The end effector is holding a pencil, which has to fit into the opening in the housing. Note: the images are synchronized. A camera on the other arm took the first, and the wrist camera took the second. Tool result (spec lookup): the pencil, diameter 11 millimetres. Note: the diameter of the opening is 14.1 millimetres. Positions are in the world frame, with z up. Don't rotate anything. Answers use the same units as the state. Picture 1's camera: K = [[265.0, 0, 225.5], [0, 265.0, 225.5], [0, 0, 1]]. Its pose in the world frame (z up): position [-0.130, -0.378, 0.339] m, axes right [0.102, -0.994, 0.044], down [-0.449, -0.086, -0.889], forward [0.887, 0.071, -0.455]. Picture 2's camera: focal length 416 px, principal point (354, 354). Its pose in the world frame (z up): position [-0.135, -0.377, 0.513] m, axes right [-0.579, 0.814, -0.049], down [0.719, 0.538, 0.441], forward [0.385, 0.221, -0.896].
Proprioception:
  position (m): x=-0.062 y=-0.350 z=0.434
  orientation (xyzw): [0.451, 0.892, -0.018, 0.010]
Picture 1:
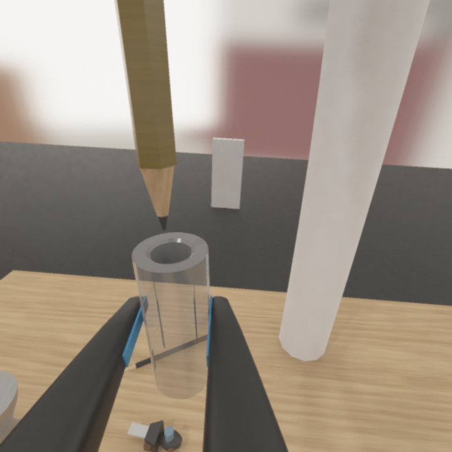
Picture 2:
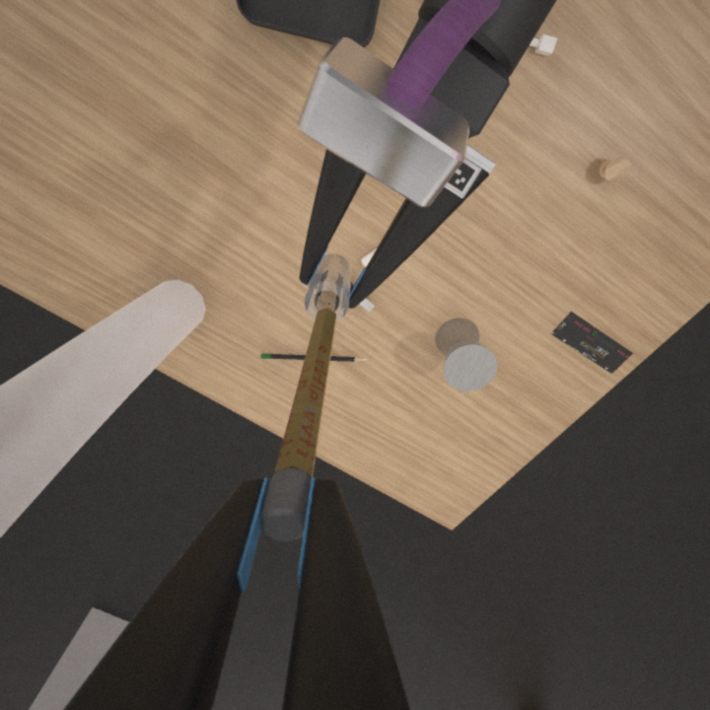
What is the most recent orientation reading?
[0.451, 0.892, -0.018, 0.010]
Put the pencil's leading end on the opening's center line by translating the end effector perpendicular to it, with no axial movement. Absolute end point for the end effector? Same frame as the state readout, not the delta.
x=-0.058 y=-0.350 z=0.434
